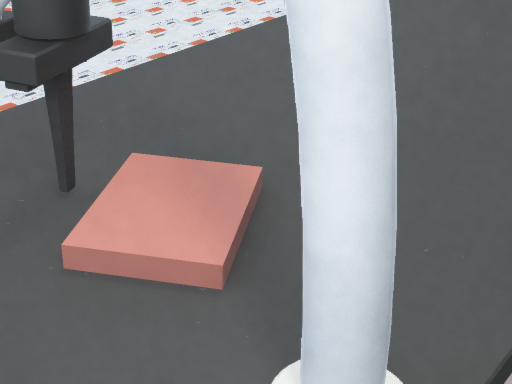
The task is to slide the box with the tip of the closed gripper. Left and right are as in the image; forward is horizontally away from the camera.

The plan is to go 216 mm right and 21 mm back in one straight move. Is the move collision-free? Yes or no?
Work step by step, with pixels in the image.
Path of the gripper's tip: (67, 189) to (303, 207)
Height above the table: 12 mm to 12 mm
After 34 mm, a finger hits the box at (111, 179).
Answer: No
